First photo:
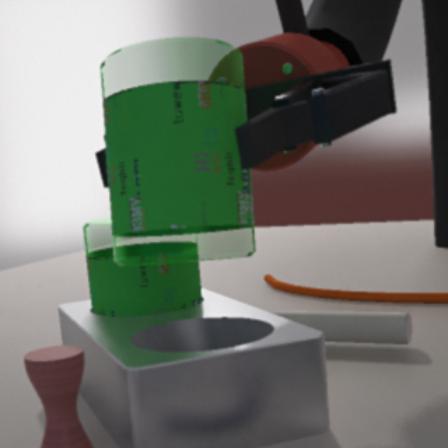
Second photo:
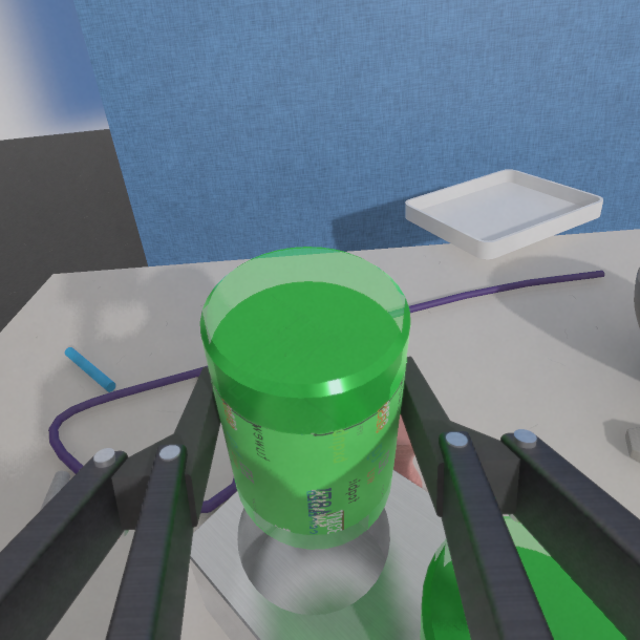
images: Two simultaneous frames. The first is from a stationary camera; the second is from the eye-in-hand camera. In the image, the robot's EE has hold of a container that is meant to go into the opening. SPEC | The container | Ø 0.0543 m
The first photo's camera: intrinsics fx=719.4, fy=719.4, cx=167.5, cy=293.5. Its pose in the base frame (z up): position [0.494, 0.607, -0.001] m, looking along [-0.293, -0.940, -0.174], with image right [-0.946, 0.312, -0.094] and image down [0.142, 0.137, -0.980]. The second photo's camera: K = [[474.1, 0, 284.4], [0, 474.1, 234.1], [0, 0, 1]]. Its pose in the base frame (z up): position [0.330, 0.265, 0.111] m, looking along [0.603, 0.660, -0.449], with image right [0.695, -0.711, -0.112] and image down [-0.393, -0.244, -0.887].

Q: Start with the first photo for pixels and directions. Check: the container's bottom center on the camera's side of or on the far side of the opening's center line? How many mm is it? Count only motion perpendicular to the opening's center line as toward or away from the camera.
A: 1.8 mm to the camera's side

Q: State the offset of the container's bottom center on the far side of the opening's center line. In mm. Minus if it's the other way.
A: -1.8

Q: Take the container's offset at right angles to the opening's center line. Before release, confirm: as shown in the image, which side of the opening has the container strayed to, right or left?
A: Left

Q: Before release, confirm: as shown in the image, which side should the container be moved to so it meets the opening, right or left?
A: Right

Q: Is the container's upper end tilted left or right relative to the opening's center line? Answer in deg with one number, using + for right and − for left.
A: 1

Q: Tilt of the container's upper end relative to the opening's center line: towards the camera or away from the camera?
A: away

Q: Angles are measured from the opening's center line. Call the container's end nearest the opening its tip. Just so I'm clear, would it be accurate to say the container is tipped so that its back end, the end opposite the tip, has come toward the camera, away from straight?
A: No

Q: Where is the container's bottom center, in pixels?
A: (185, 261)

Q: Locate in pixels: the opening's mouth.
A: (201, 332)

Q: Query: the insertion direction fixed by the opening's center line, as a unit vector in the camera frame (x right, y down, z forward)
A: [0.09, 0.98, 0.17]

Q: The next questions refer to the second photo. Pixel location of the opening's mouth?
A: (312, 526)

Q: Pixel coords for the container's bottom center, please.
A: (312, 466)

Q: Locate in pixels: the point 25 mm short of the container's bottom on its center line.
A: (310, 423)

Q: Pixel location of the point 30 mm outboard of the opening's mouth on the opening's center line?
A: (305, 473)

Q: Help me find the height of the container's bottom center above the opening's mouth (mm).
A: 28.9

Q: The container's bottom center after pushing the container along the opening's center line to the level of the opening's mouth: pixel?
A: (319, 517)

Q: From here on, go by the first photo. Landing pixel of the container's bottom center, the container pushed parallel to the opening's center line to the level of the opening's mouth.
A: (191, 334)
